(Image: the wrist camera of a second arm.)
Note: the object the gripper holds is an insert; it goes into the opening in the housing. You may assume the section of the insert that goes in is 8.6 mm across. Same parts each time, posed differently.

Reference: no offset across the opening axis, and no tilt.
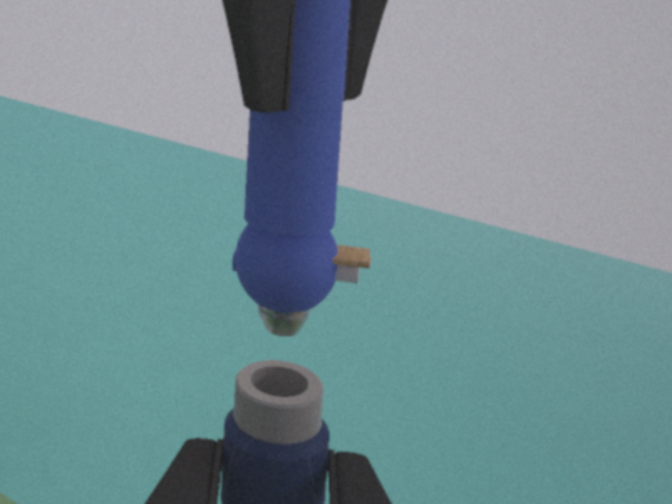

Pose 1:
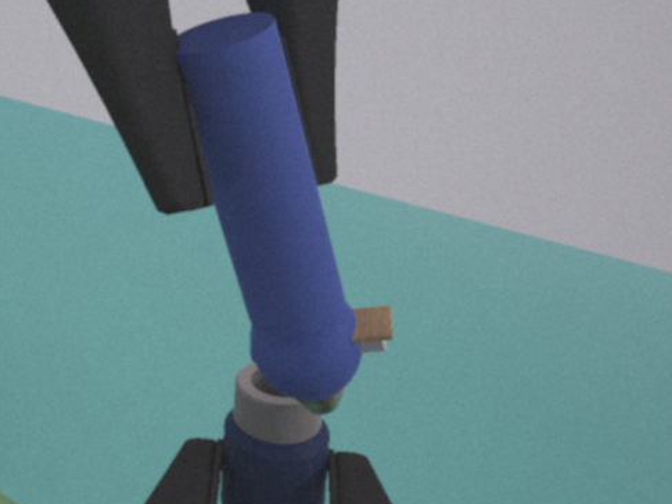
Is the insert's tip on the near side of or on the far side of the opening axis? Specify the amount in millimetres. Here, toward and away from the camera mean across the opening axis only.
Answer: near side, 6.4 mm
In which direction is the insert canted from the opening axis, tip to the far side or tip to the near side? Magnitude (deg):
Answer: far side, 15 degrees
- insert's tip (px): (322, 401)

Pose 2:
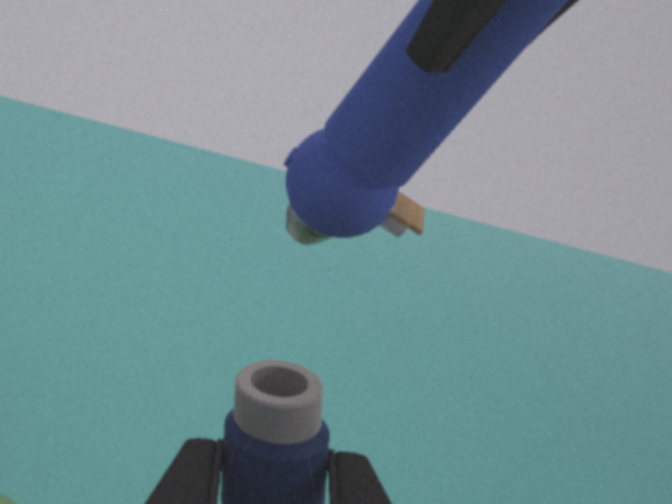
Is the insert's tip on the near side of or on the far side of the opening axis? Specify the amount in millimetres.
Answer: near side, 1.4 mm
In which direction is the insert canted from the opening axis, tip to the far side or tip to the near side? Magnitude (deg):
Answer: far side, 21 degrees
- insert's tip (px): (300, 231)

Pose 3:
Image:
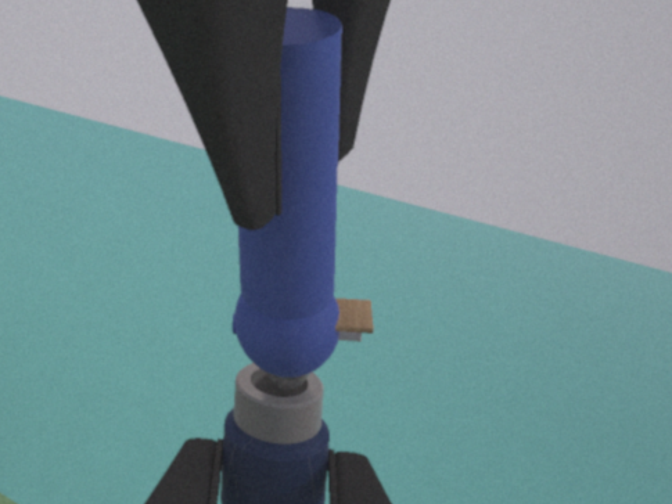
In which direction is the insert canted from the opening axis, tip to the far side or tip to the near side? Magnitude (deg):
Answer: far side, 17 degrees
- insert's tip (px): (287, 376)

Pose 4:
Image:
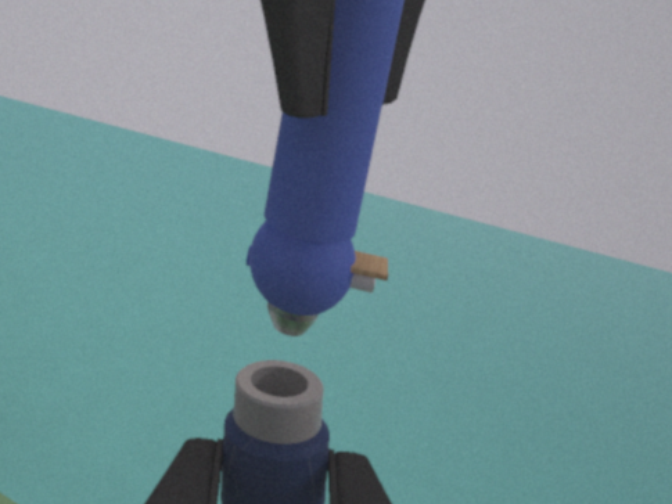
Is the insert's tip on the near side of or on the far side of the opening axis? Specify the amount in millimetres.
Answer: near side, 0.8 mm
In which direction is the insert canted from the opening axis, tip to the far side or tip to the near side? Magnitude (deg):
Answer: far side, 4 degrees
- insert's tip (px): (289, 326)

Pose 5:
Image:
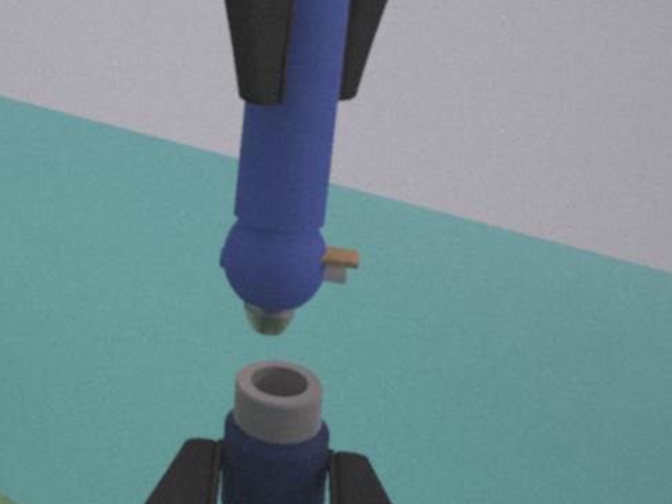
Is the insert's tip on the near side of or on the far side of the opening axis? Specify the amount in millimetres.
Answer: near side, 1.5 mm
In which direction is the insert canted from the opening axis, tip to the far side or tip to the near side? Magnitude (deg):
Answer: near side, 2 degrees
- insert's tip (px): (267, 328)

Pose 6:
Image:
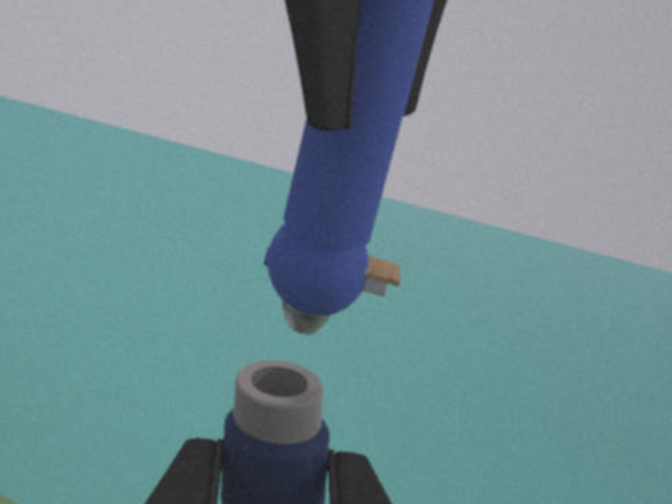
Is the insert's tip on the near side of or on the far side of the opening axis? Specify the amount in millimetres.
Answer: far side, 5.3 mm
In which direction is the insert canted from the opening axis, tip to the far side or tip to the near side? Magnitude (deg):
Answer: far side, 5 degrees
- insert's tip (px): (302, 325)

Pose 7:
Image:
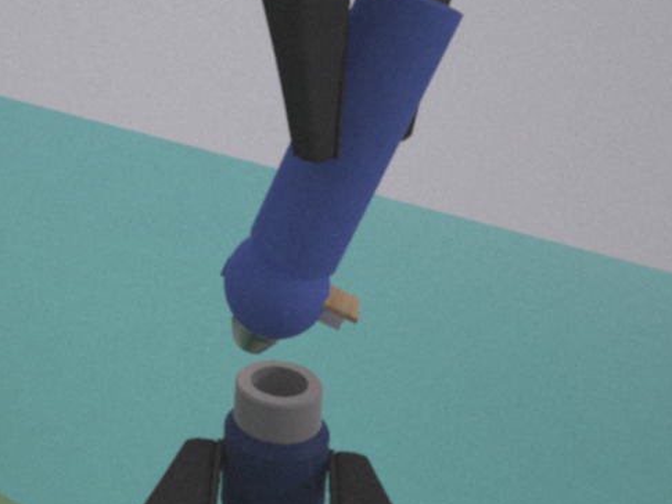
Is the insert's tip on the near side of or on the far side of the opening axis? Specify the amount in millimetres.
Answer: near side, 1.4 mm
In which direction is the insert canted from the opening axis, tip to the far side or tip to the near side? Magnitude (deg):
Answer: far side, 7 degrees
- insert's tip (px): (248, 342)
